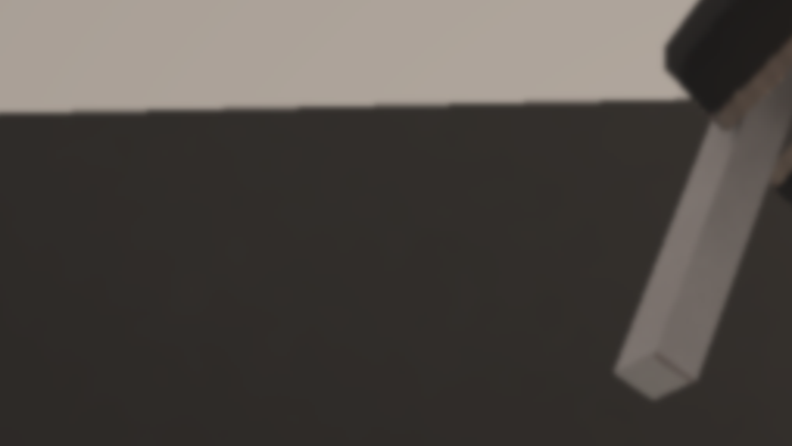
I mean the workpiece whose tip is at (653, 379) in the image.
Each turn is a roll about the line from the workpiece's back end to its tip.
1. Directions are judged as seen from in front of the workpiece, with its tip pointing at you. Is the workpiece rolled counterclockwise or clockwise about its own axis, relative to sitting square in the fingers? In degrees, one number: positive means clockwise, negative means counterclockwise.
-10.4
